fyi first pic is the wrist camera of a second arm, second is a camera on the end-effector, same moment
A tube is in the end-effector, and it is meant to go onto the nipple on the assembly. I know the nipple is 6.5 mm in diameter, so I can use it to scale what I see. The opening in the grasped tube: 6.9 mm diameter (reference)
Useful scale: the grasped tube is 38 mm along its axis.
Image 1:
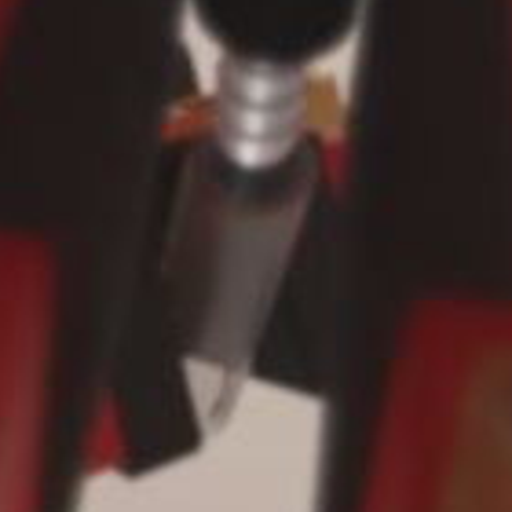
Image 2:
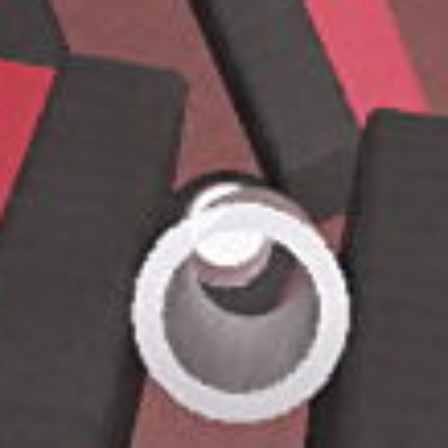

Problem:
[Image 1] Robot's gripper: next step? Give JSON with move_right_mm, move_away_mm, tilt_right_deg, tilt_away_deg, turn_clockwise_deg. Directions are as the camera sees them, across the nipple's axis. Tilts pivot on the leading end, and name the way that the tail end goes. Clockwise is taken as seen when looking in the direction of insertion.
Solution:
{"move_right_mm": -0.2, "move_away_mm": -3.2, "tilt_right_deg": 4, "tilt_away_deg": -7, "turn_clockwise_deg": 0}
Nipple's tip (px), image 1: (254, 134)
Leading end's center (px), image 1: (253, 158)
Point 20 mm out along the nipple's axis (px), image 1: (228, 307)
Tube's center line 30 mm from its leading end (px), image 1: (197, 348)
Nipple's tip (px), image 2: (227, 225)
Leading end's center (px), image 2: (249, 261)
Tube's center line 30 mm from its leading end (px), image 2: (243, 298)
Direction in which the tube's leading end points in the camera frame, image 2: [-0.05, 0.08, 1.00]
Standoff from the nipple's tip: 6.5 mm
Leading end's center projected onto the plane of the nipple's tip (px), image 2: (248, 269)
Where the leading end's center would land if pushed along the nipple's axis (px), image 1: (263, 98)
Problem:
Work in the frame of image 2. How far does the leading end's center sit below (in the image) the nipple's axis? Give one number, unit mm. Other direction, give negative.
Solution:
+2.9
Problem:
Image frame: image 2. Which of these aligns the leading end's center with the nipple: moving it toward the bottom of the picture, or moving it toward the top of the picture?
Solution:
Up
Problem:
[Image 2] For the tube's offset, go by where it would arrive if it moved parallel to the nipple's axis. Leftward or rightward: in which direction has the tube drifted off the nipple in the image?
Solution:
Rightward
